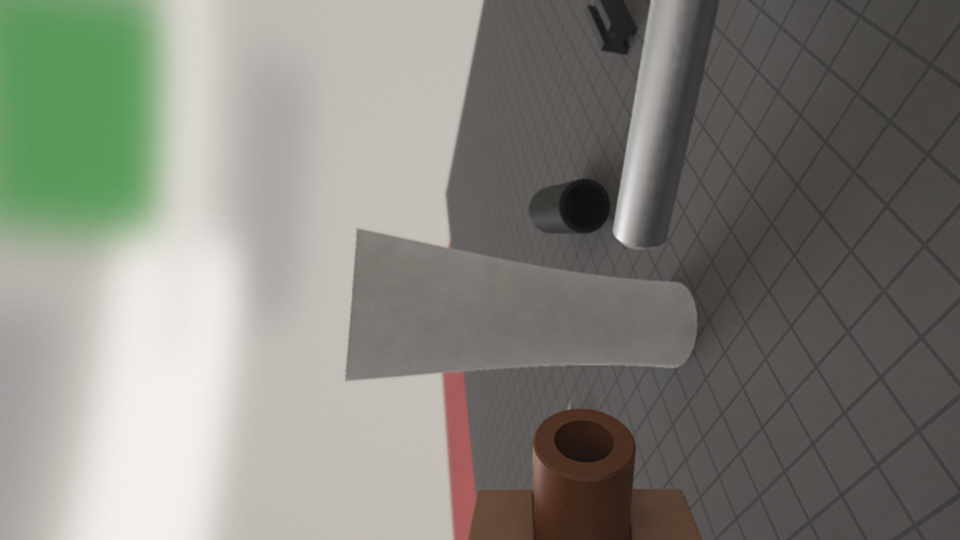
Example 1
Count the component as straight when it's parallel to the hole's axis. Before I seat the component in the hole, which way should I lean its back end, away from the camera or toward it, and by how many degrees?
Away from the camera, by 4 degrees.
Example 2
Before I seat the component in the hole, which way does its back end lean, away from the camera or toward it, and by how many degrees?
Toward the camera, by 4 degrees.
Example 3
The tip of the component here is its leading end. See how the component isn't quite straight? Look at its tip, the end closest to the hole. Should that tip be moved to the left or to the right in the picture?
Right
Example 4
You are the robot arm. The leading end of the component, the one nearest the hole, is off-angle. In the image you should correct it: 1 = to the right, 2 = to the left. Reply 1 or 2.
1
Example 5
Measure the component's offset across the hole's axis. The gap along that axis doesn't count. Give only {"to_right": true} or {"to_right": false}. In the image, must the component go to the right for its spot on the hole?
{"to_right": false}
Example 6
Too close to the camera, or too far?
Too far.
